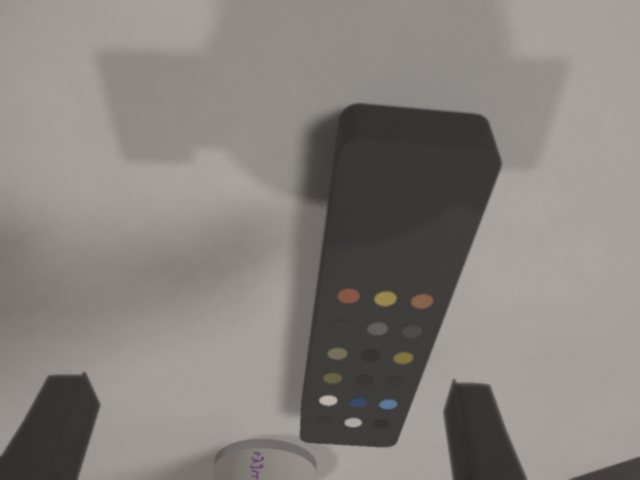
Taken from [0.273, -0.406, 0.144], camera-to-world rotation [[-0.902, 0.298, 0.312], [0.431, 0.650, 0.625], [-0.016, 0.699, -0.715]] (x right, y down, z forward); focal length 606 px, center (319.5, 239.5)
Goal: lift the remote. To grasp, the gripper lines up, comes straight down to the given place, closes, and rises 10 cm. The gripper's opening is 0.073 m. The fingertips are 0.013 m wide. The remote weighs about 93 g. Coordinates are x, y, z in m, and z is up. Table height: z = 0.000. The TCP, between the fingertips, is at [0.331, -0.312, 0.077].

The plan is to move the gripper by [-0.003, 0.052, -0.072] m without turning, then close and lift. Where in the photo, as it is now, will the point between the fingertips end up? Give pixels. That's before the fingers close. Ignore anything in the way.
[365, 282]

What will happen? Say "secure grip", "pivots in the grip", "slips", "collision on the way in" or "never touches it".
secure grip
